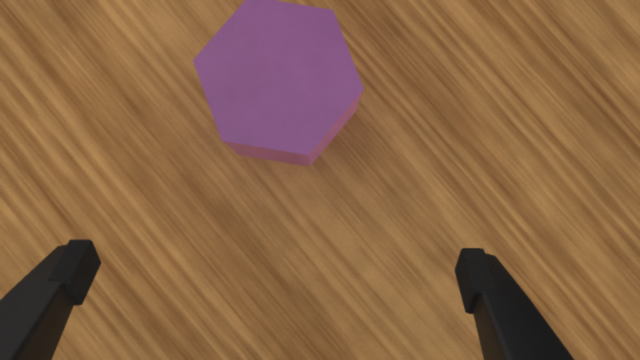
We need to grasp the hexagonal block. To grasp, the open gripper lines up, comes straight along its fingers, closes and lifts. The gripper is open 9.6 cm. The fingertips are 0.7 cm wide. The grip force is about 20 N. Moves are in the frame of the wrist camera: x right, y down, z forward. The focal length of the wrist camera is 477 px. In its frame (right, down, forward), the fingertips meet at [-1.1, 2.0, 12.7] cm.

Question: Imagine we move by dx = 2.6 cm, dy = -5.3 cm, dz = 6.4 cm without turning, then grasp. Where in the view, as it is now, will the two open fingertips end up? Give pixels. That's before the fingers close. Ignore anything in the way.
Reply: [237, 94] and [476, 100]

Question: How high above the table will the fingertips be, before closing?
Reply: 2.5 cm

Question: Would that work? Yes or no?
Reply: No

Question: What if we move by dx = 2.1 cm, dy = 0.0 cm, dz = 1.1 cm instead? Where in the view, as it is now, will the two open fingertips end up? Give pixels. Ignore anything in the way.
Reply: [187, 245] and [518, 252]

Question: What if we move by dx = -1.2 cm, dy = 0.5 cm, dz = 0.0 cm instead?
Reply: [51, 270] and [411, 278]

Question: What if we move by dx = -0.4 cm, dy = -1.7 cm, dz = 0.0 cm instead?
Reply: [83, 186] and [442, 195]

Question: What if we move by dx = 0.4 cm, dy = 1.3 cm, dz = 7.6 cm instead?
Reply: [189, 255] and [414, 259]

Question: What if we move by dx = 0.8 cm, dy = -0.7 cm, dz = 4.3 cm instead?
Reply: [177, 213] and [445, 219]

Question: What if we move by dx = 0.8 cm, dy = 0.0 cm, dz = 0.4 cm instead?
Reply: [133, 249] and [483, 256]

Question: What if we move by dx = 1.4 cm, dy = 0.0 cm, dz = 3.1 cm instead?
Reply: [183, 237] and [473, 243]
